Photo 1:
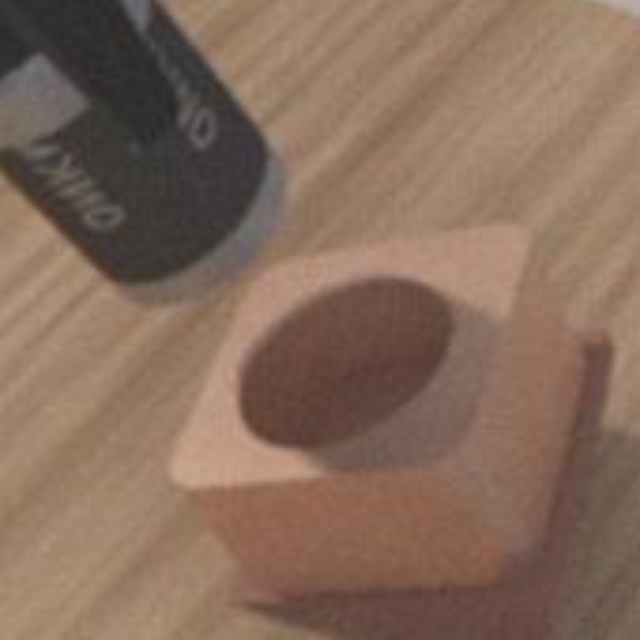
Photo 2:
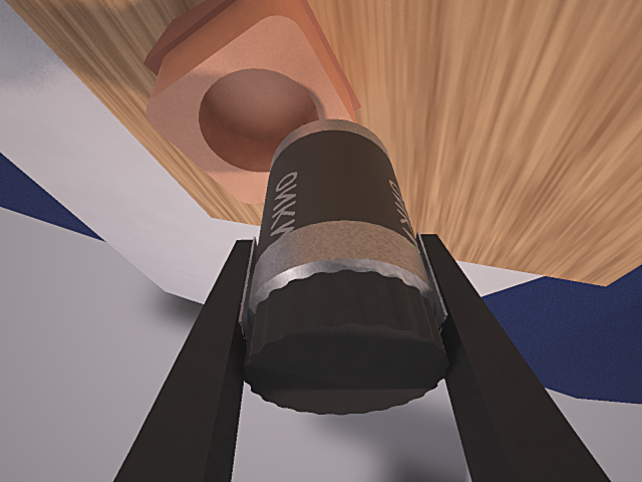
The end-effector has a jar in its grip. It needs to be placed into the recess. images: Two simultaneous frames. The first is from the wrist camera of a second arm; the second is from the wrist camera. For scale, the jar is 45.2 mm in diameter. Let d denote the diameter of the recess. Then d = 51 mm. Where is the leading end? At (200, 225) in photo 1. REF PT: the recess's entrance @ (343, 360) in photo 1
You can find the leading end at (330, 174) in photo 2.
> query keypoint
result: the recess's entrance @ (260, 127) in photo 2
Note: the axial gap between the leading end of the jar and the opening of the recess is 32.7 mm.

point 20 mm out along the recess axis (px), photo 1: (301, 293)
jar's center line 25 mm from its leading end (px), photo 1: (134, 150)
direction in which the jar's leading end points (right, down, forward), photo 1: [0.49, 0.51, 0.71]
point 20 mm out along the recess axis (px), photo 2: (260, 157)
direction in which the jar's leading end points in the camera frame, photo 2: [-0.02, -0.70, 0.72]
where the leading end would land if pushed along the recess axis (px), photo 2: (321, 123)
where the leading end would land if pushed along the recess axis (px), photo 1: (270, 333)
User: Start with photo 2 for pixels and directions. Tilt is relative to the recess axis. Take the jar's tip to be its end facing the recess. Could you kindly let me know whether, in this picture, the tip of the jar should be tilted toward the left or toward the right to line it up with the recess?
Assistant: The tip should be tilted toward the left.
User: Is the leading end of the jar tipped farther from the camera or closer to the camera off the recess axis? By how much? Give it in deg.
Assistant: farther, 10°
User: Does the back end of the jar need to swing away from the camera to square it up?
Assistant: Yes
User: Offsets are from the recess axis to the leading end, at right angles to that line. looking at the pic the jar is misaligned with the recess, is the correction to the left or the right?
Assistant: to the left
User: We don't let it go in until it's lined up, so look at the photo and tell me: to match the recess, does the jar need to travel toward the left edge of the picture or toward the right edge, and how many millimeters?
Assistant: Toward the left edge, 26.2 mm
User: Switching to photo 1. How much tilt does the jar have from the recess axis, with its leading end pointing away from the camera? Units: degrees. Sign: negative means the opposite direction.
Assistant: 8
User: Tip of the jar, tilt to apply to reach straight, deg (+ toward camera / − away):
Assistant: 8°
